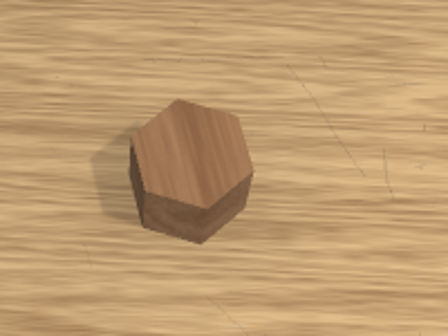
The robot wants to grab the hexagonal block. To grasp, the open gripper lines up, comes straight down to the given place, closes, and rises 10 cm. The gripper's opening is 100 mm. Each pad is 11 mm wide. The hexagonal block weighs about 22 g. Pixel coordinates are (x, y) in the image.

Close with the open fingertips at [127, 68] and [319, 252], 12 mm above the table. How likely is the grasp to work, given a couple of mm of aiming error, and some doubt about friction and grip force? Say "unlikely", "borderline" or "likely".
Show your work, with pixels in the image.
Way in: clear.
The fingers overlap it by 17 mm from their tips.
Width at the pads: 38 mm
Once gripped, the pads press on it head-on.
Weight: about 22 g
Center of mass: [189, 172], 14 mm horizontally from the middle of where it's gripped
The pads can hold that.
Answer: likely
